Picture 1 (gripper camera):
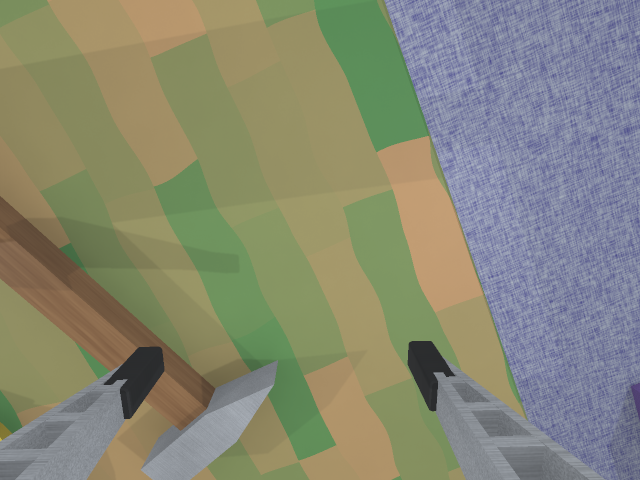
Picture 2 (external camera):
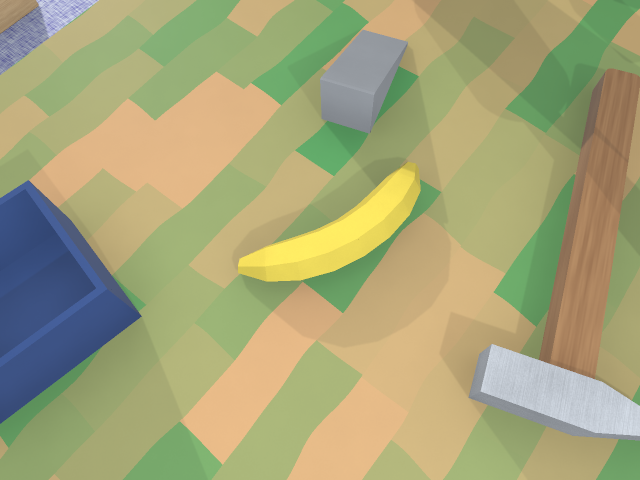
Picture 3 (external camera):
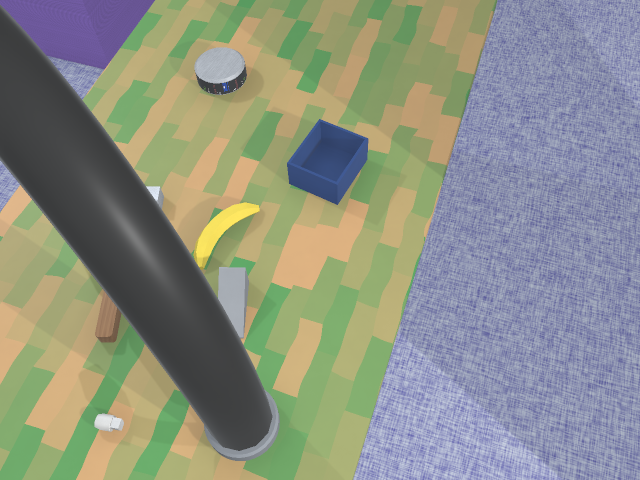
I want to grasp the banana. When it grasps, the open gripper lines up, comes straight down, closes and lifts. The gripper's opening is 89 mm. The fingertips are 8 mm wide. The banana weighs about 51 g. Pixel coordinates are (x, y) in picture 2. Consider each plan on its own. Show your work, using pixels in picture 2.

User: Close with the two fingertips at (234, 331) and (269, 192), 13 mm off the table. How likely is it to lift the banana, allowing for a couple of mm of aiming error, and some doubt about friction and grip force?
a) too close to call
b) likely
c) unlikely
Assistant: Way in: clear.
The fingers overlap it by 4 mm from their tips.
They meet a corner or a slope.
That's too steep for friction to hold.
Answer: c

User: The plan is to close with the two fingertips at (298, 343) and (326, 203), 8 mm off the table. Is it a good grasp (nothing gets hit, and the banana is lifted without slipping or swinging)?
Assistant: Way in: clear.
The fingers overlap it by 16 mm from their tips.
Width at the pads: 32 mm
Once gripped, the pads press on it about 10° from head-on.
Weight: about 51 g
Center of mass: (345, 231), 19 mm horizontally from the middle of where it's gripped
The pads can hold that.
Answer: Yes

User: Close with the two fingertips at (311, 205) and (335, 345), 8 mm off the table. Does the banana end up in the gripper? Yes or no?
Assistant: Way in: clear.
The fingers overlap it by 17 mm from their tips.
Width at the pads: 31 mm
Once gripped, the pads press on it about 10° from head-on.
Weight: about 51 g
Center of mass: (345, 231), 18 mm horizontally from the middle of where it's gripped
The pads can hold that.
Answer: Yes

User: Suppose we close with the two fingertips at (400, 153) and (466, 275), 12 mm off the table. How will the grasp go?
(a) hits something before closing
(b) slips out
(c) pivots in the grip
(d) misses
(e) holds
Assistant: Way in: clear.
The fingers overlap it by 8 mm from their tips.
They meet a corner or a slope.
That's too steep for friction to hold.
Answer: b

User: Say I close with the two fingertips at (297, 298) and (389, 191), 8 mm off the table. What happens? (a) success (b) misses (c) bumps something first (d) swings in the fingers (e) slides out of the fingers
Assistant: Way in: a finger hits the banana at (397, 183).
Answer: c

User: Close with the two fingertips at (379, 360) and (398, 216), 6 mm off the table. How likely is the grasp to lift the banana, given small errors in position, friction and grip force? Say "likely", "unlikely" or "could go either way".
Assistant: Way in: a finger hits the banana at (394, 201).
Answer: unlikely

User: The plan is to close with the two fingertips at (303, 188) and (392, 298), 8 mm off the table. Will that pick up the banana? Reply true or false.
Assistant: Way in: clear.
The fingers overlap it by 17 mm from their tips.
Width at the pads: 29 mm
Once gripped, the pads press on it head-on.
Weight: about 51 g
Center of mass: (345, 231), 5 mm horizontally from the middle of where it's gripped
The pads can hold that.
Answer: true

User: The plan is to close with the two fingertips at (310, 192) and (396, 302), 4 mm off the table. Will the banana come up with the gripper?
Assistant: Way in: clear.
The fingers overlap it by 21 mm from their tips.
Width at the pads: 28 mm
Once gripped, the pads press on it head-on.
Weight: about 51 g
Center of mass: (345, 231), 5 mm horizontally from the middle of where it's gripped
The pads can hold that.
Answer: Yes.
